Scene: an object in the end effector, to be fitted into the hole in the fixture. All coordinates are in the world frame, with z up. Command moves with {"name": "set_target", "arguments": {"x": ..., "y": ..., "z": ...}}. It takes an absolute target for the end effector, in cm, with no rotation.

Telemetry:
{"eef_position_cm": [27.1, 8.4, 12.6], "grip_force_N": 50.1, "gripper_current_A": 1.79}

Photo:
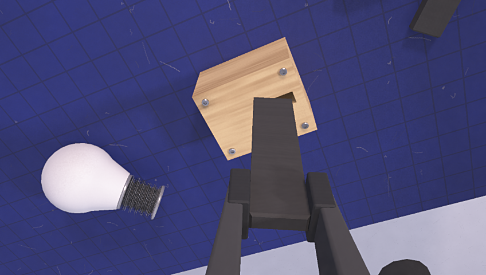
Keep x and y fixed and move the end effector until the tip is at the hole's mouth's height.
{"name": "set_target", "arguments": {"x": 27.1, "y": 8.4, "z": 9.4}}

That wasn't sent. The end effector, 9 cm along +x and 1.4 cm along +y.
{"name": "set_target", "arguments": {"x": 36.1, "y": 9.8, "z": 12.6}}
